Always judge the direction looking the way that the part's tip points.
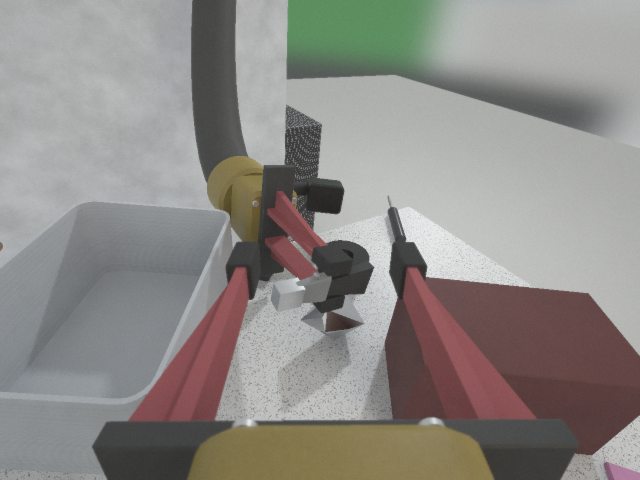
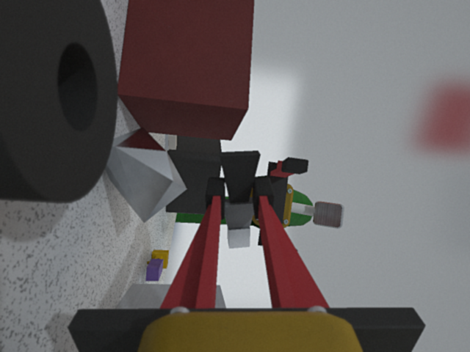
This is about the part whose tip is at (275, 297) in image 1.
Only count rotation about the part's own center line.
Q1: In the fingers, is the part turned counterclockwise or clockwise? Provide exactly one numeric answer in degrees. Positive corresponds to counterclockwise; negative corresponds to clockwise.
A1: +7

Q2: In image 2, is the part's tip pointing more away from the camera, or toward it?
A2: Away
